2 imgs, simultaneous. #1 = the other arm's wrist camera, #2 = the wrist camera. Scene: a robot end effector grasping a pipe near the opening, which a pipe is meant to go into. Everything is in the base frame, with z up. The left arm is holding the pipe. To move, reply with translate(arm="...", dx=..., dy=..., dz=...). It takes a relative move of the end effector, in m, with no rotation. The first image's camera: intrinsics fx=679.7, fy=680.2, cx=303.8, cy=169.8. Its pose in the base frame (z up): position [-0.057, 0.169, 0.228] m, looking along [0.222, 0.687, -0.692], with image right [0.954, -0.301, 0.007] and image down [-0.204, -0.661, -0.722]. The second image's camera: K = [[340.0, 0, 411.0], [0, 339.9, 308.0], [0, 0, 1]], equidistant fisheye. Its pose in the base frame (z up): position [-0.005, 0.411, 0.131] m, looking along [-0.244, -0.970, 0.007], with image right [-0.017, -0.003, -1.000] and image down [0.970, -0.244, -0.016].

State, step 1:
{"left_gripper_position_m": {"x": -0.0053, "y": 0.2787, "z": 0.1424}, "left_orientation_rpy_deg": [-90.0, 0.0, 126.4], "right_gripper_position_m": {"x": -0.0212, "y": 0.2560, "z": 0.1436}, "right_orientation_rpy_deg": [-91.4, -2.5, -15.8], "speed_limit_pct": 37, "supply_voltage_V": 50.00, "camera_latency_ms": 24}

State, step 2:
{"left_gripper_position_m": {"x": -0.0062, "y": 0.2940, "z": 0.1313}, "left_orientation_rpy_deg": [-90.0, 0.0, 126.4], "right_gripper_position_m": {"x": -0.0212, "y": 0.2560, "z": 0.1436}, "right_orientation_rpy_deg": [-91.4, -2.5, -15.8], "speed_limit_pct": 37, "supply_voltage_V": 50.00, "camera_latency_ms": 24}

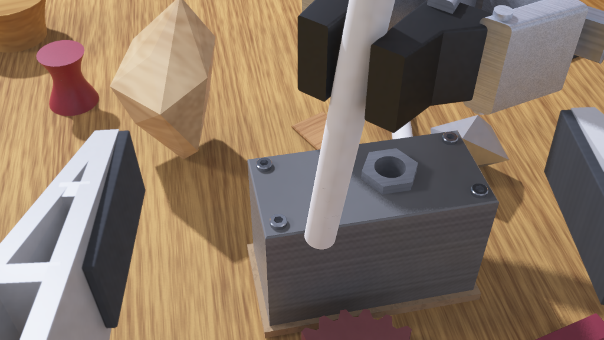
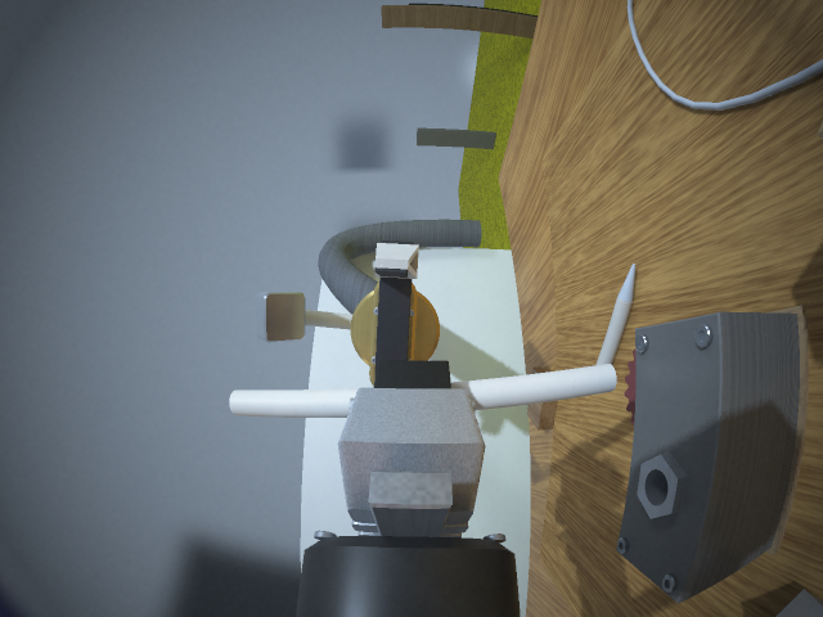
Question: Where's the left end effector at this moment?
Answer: {"x": -0.0062, "y": 0.2940, "z": 0.1313}
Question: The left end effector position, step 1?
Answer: {"x": -0.0053, "y": 0.2787, "z": 0.1424}
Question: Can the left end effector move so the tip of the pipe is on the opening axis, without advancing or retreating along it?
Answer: translate(arm="left", dx=0.0351, dy=0.0253, dz=0.0000)
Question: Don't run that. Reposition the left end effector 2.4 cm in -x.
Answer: translate(arm="left", dx=-0.0240, dy=0.0000, dz=0.0000)
